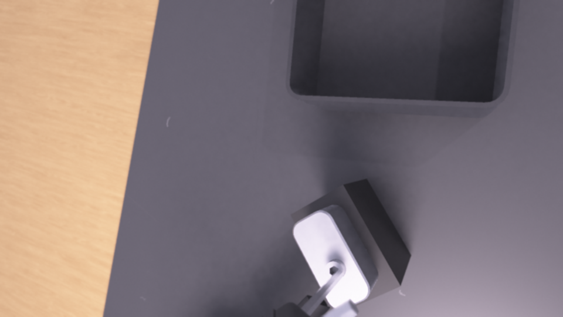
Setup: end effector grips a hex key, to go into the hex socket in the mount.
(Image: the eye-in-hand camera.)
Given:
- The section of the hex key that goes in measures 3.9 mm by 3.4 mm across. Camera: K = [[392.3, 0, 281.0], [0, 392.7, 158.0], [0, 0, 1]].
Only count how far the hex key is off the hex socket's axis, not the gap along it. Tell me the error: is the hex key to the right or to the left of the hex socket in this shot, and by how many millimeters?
To the right, 2.4 millimeters
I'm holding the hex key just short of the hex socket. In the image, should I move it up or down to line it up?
up
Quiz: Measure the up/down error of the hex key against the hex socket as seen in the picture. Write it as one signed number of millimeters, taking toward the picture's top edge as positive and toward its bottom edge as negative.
-0.9 mm
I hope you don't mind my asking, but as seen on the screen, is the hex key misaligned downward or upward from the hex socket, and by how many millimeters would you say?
Downward, 0.9 mm
